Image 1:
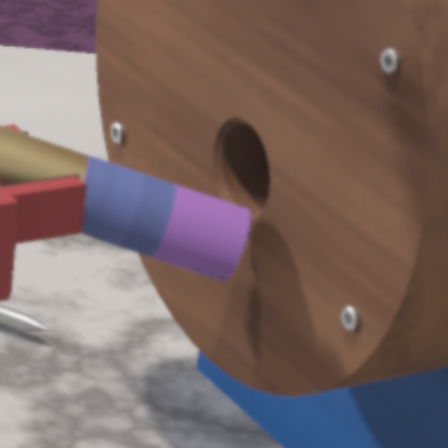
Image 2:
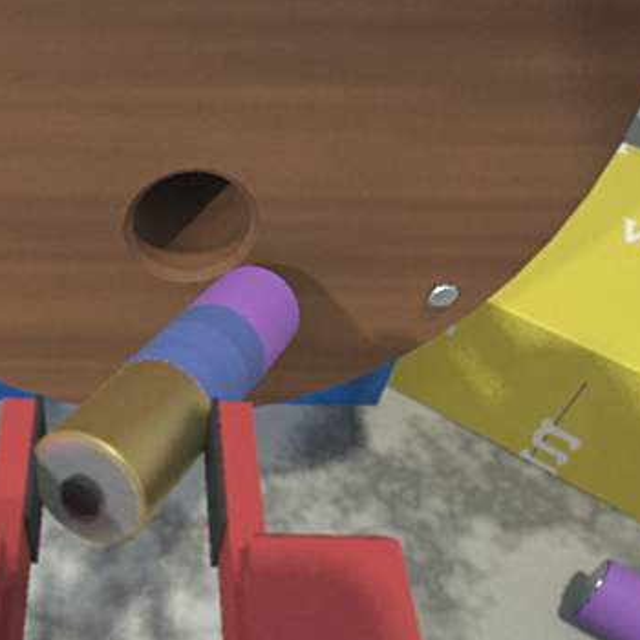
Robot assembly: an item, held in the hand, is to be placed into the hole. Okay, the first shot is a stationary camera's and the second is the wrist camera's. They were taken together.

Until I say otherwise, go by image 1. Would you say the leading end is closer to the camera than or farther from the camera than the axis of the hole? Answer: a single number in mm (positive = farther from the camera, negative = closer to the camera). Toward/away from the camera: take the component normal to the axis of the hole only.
-3.5
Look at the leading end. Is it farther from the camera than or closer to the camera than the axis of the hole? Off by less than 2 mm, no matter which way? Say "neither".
Closer
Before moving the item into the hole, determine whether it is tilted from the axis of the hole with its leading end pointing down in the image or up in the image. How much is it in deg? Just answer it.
27.6 degrees down
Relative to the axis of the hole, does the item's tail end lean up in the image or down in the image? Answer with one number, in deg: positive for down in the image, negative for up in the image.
-27.6
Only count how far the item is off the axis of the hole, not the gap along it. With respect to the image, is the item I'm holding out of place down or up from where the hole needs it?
down
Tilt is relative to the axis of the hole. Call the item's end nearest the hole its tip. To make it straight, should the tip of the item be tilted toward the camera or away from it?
The tip should be tilted 17.7° away from the camera.
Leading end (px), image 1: (237, 246)
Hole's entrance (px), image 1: (241, 169)
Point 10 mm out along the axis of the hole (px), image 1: (195, 176)
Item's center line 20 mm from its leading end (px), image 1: (136, 211)
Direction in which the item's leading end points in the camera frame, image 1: [0.95, 0.32, 0.07]
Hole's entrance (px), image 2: (191, 229)
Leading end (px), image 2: (253, 311)
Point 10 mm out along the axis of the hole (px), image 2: (194, 275)
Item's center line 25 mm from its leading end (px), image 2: (184, 385)
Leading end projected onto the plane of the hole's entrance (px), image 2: (250, 285)
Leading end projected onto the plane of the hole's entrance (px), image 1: (263, 241)
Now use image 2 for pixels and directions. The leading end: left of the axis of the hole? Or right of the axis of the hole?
Right
